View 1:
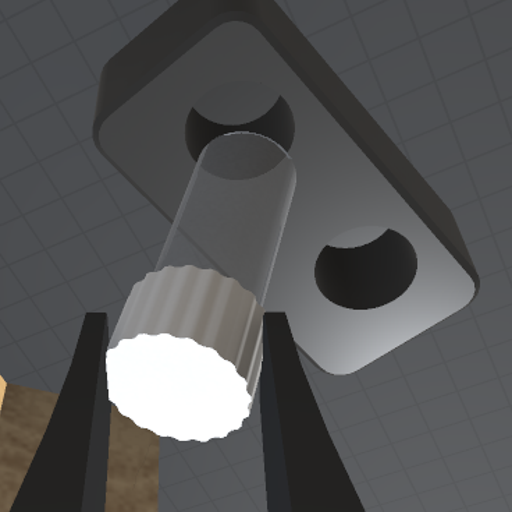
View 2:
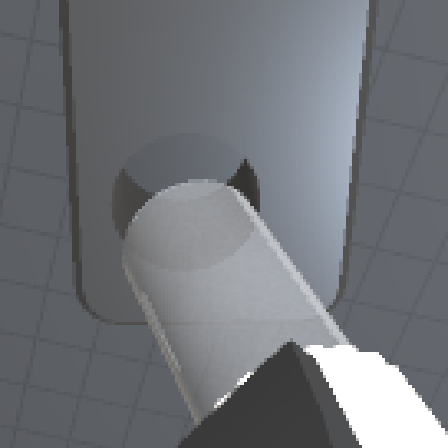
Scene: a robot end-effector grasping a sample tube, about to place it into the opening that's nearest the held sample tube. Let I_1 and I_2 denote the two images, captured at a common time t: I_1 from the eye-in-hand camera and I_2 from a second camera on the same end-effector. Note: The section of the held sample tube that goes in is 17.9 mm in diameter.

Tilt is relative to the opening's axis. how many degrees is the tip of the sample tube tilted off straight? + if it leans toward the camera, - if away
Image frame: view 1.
+5°

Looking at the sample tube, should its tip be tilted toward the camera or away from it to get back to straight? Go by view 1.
away

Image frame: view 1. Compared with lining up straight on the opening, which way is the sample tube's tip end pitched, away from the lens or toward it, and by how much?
Toward the lens, 5°

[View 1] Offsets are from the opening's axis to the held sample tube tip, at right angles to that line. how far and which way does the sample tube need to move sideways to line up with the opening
1 mm left

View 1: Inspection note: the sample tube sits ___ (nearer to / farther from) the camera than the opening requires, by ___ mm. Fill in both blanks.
Farther from, 1 mm

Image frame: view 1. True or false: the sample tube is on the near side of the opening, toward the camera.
False

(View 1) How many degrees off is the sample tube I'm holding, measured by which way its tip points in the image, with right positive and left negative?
15°

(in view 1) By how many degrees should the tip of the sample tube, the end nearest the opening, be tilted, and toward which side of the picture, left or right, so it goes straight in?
15° to the left
